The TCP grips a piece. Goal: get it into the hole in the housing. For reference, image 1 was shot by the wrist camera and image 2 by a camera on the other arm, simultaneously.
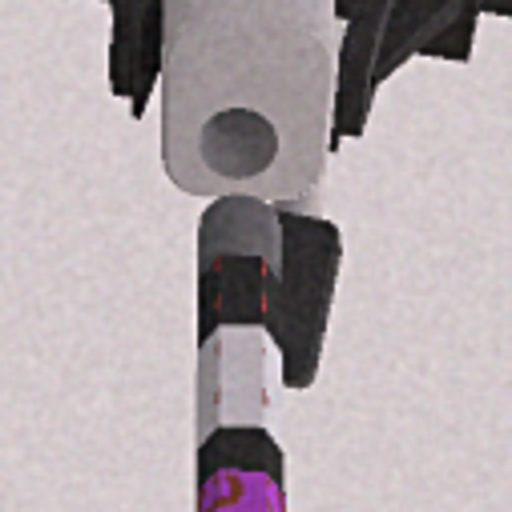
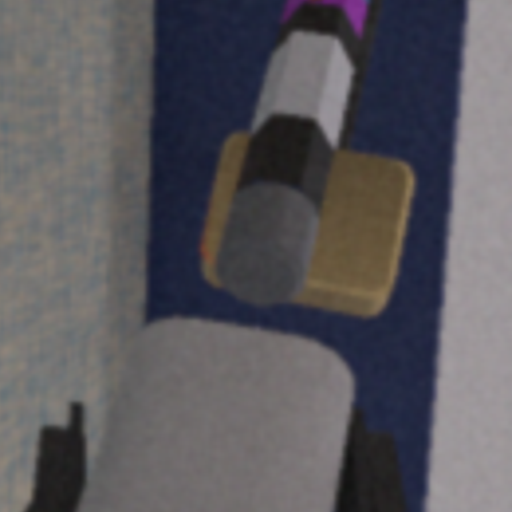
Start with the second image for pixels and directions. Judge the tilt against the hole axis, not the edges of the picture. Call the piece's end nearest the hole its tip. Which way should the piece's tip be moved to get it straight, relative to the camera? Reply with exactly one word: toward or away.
toward
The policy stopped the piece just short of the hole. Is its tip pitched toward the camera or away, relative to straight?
Its tip is pitched away from the camera.
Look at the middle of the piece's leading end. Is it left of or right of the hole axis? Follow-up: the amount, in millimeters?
right, 0.1 mm
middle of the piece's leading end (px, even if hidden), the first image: (238, 221)
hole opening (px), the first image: (237, 144)
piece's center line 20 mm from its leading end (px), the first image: (239, 329)
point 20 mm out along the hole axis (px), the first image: (238, 236)
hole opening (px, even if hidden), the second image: (230, 383)
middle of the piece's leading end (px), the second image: (258, 278)
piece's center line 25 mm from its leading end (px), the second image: (293, 138)
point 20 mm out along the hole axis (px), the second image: (261, 261)
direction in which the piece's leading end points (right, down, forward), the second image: [-0.22, 0.77, -0.61]
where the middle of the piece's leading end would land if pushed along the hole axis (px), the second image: (230, 386)
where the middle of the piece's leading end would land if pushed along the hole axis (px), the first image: (238, 141)
